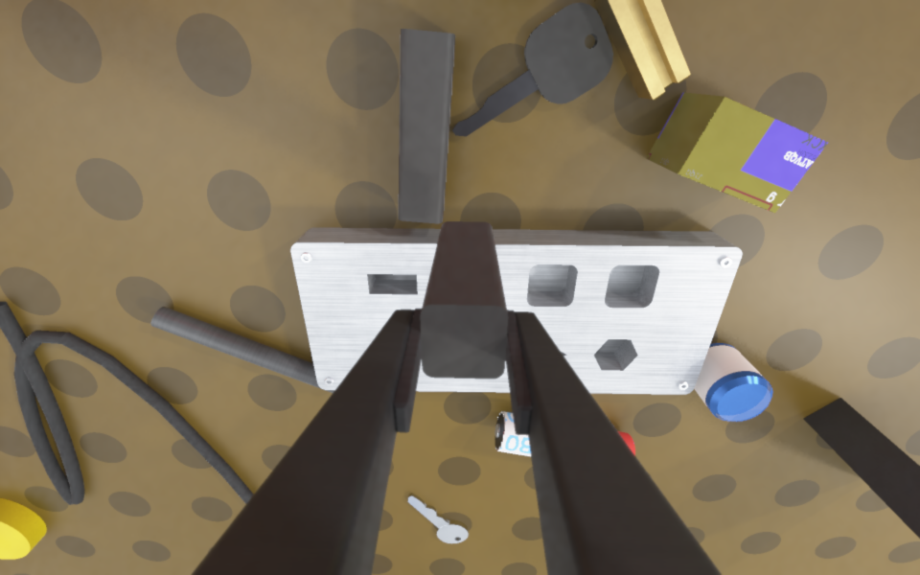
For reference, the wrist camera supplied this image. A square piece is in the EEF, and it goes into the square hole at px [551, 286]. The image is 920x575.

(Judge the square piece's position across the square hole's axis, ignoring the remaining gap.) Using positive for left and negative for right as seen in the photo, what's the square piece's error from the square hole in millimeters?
+24.6 mm

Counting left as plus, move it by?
-24.6 mm

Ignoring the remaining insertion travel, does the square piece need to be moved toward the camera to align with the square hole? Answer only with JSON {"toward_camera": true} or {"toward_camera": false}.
{"toward_camera": false}

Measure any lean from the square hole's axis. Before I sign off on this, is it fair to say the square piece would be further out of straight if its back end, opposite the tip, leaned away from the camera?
No

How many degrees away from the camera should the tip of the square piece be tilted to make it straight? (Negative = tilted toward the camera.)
-4°
